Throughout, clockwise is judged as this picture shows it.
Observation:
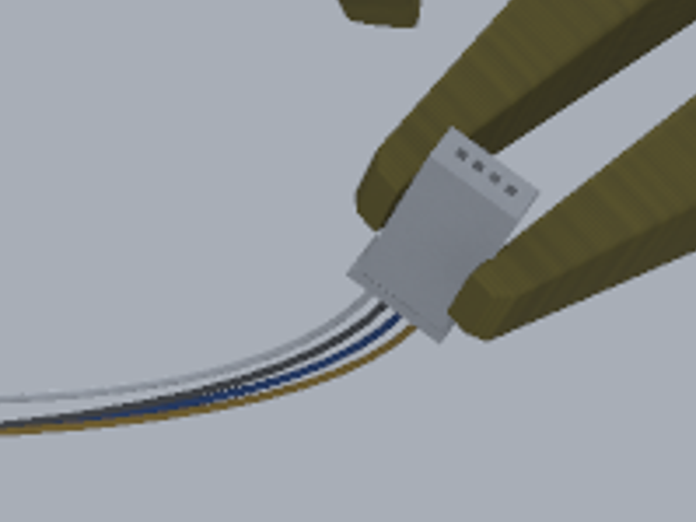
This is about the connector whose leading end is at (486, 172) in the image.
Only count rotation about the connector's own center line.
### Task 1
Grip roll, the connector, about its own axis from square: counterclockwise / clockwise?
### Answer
counterclockwise
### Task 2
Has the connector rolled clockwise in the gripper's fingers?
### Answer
no
